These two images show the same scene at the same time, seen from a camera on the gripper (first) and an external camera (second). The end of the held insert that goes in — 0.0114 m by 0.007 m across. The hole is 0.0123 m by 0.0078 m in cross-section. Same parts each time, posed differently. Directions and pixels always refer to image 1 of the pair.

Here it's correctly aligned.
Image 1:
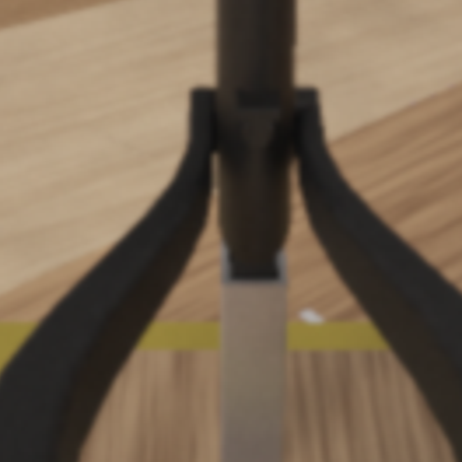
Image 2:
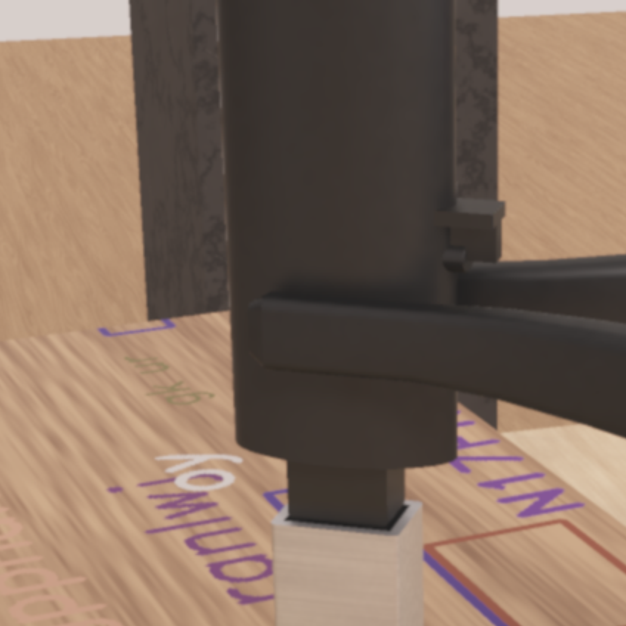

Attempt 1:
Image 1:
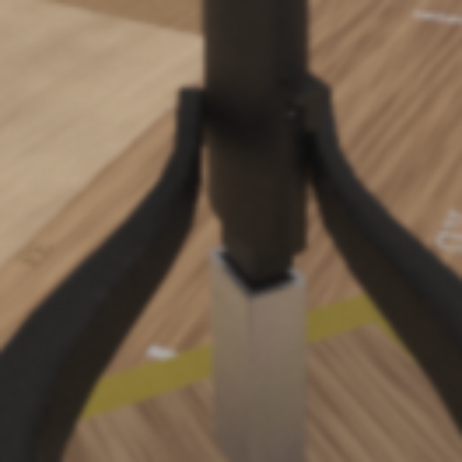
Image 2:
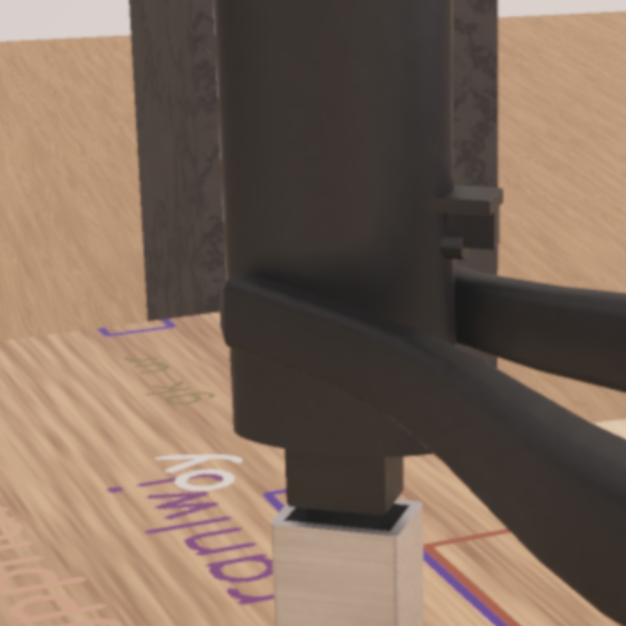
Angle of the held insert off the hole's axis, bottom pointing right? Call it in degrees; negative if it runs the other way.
0
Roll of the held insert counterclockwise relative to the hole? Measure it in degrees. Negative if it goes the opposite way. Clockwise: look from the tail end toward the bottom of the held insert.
0
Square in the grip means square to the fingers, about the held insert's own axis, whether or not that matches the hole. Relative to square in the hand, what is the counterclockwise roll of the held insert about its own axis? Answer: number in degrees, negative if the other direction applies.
26
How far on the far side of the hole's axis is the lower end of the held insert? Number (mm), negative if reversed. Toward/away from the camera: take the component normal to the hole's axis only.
0.2
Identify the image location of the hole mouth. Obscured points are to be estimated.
[256, 266]

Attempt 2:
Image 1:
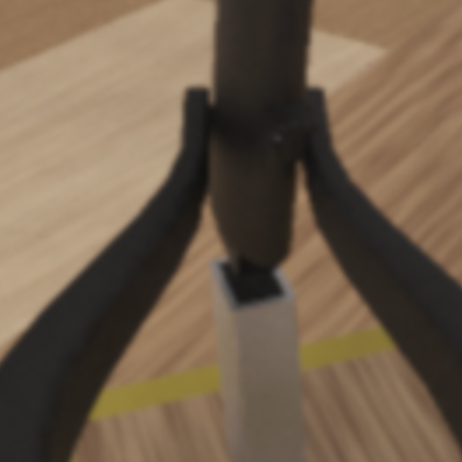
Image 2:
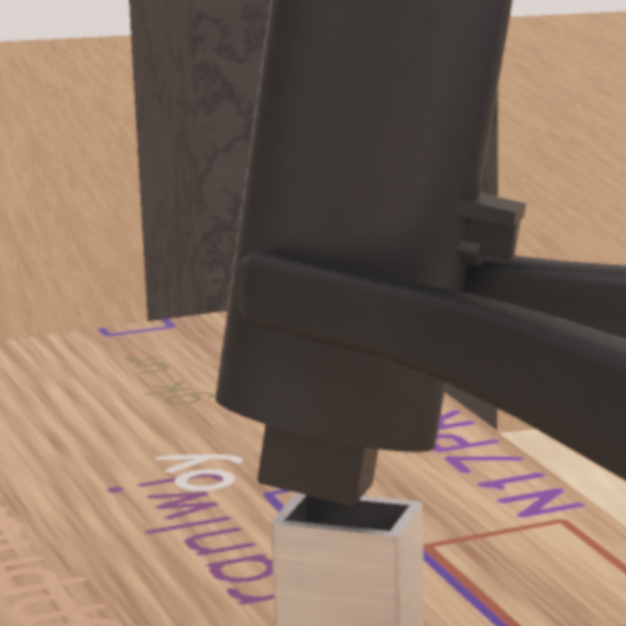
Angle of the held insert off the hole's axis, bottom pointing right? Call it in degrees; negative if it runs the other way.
-7
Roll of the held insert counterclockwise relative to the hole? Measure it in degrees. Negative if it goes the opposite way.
1
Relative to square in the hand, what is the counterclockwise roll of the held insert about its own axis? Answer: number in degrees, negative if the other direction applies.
16
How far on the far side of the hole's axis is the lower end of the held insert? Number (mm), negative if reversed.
3.9
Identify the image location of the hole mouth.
[251, 278]

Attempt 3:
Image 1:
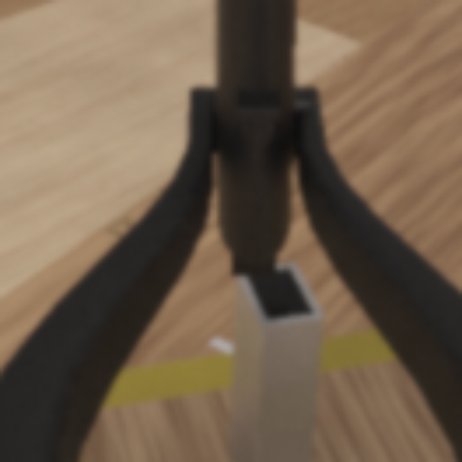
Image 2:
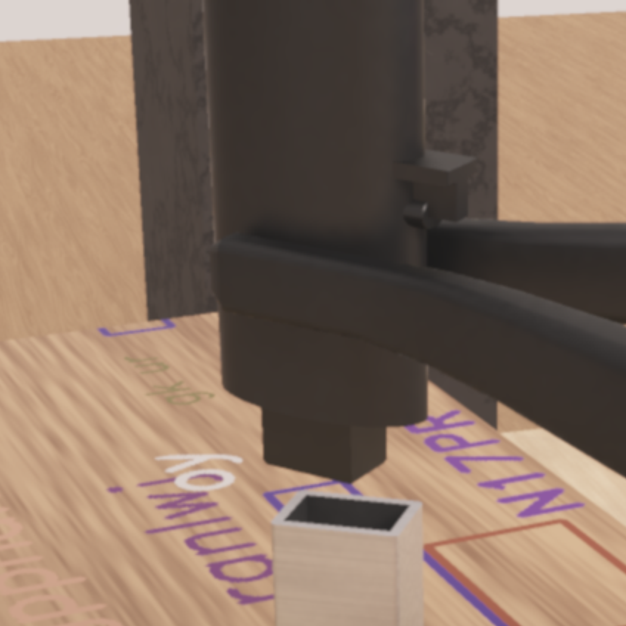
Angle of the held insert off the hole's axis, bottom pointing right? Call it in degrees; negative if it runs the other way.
2
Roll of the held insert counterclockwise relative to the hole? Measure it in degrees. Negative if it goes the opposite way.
-15
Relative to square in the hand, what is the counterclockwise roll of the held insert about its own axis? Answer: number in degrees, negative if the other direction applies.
0
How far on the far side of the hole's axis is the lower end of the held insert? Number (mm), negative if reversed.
-0.5
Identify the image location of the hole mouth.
[279, 293]

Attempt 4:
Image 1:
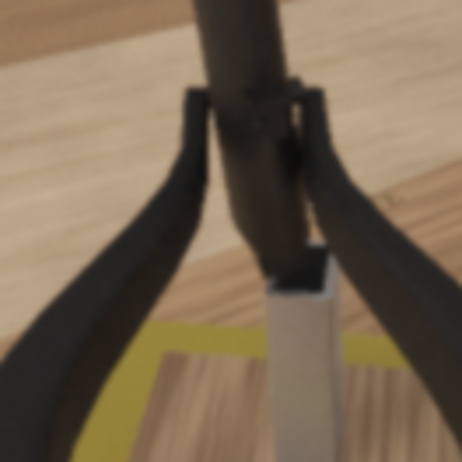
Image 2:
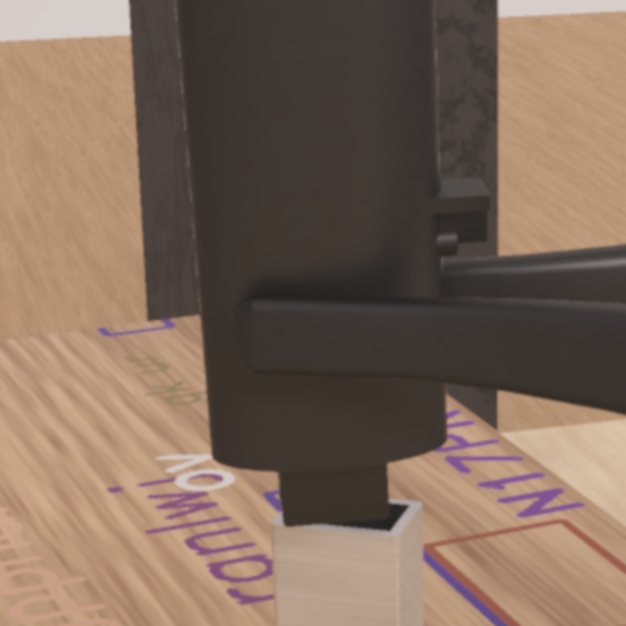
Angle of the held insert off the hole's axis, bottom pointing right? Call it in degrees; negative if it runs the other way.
5
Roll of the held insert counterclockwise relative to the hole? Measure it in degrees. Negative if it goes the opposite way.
23
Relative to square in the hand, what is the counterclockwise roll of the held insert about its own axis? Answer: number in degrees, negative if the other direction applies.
13
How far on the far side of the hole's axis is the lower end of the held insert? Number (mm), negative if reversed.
0.8
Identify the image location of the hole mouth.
[302, 267]

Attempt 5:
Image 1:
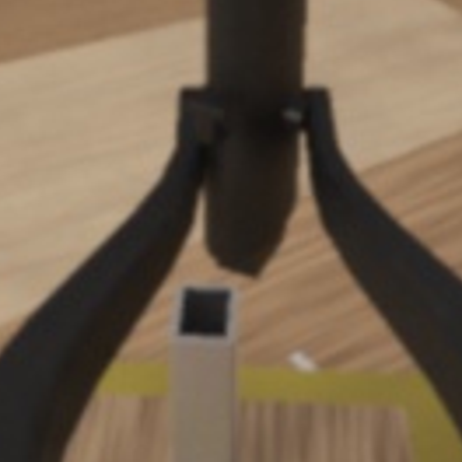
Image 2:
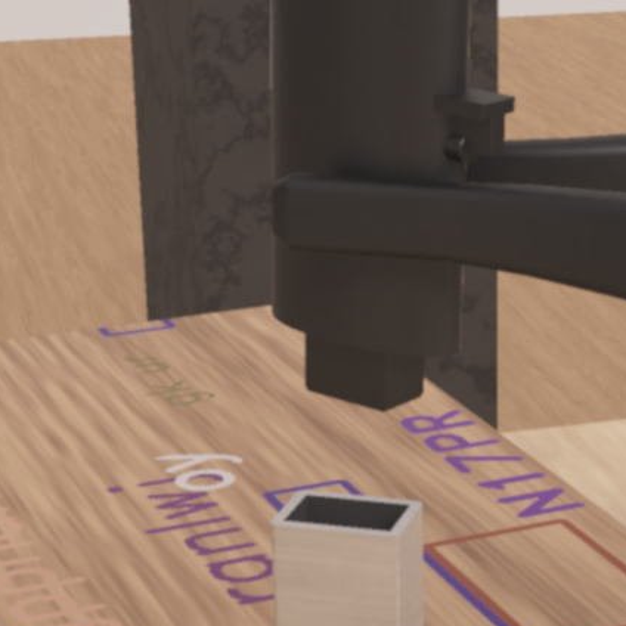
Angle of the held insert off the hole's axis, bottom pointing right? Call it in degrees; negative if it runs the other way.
-1
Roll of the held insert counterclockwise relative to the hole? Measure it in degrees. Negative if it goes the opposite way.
-22
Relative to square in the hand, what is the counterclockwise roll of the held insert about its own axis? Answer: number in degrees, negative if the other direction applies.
-25
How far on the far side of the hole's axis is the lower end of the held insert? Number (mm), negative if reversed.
-0.3
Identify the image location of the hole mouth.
[204, 311]
